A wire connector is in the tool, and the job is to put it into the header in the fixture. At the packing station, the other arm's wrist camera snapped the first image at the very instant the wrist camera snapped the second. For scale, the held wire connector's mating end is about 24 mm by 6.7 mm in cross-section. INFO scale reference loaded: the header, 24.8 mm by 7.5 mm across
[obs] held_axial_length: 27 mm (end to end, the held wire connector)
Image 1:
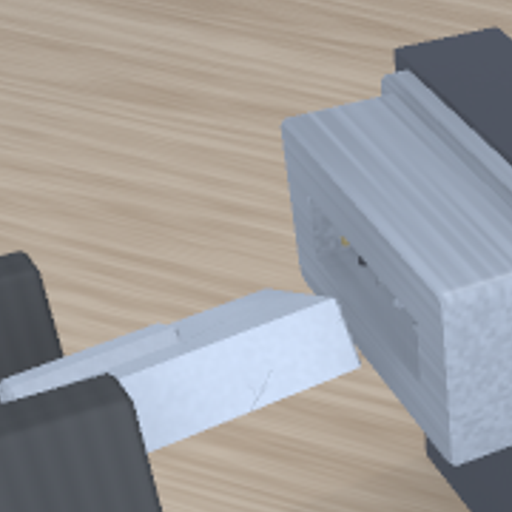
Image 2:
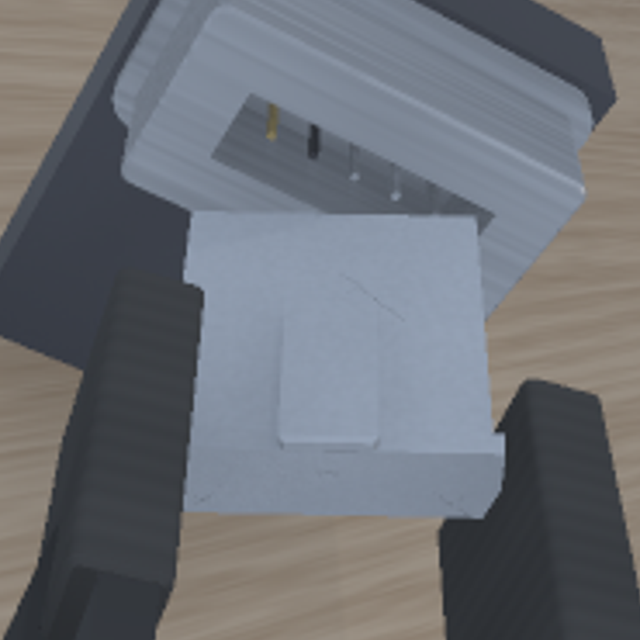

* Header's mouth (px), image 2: [355, 186]

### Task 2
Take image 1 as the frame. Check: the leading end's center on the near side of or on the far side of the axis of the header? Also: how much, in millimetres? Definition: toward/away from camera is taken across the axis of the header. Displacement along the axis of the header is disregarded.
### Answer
Far side, 2.1 mm

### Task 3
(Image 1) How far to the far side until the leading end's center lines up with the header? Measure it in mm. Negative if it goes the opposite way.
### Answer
-2.1
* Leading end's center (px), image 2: [333, 241]
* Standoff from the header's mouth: 5.2 mm
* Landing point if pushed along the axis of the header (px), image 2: [333, 207]
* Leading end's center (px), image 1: [313, 324]

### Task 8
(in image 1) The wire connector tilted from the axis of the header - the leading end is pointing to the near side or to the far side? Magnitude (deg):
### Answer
Near side, 1°

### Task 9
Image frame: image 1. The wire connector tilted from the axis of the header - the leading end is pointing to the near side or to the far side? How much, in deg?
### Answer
Near side, 1°
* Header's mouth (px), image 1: [362, 287]
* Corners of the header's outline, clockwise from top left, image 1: [308, 195], [416, 321], [421, 386], [316, 257]

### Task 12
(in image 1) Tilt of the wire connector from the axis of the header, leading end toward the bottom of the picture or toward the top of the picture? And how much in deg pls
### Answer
Up, 4°

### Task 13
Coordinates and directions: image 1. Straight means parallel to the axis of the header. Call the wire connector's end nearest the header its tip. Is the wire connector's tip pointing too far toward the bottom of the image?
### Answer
No

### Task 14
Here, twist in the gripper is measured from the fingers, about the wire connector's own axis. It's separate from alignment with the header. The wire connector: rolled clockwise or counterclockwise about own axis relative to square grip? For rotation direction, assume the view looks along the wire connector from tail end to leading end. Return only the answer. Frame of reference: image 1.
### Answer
Counterclockwise
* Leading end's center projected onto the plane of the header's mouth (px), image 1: [363, 309]

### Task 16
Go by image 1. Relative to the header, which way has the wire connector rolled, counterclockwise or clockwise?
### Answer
Counterclockwise
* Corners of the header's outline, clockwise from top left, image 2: [250, 92], [496, 214], [450, 272], [209, 157]
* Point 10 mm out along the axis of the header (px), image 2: [355, 254]
